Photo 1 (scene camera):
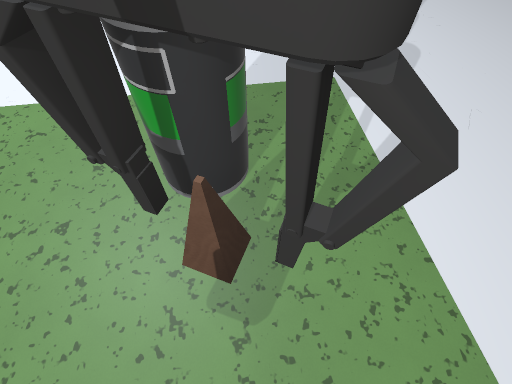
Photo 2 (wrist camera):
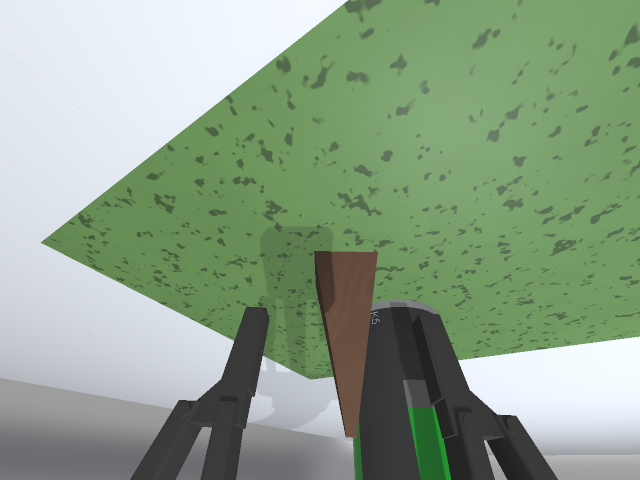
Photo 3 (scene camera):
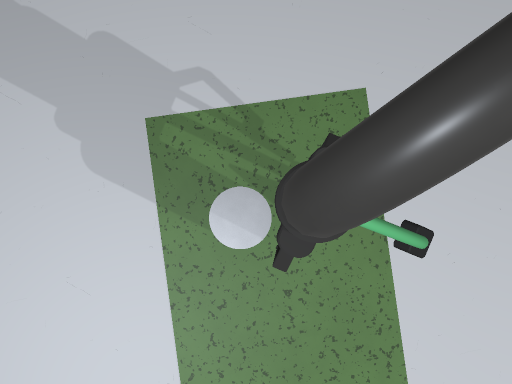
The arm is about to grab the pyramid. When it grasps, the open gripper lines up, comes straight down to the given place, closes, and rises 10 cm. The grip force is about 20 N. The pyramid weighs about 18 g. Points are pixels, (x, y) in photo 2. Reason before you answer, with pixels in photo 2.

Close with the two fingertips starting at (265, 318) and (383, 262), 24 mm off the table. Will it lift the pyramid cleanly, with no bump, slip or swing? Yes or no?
Way in: clear.
The fingers overlap it by 9 mm from their tips.
They only catch its edge, so the first finger pushes it aside.
Answer: No
